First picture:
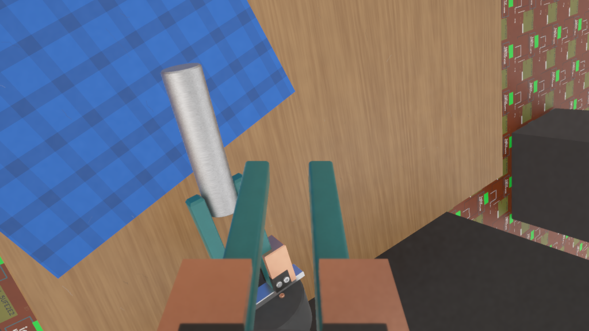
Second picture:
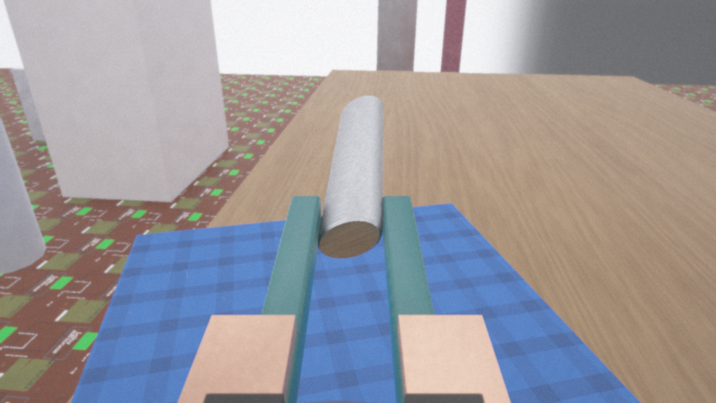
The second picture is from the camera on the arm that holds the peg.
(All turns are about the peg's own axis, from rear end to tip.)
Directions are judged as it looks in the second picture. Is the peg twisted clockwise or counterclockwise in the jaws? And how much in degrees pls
counterclockwise, 30°
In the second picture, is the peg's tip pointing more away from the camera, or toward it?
away
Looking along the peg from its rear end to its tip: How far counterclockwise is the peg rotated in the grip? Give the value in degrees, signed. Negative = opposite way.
+30
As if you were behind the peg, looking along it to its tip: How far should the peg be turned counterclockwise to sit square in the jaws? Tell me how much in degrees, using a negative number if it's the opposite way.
-30
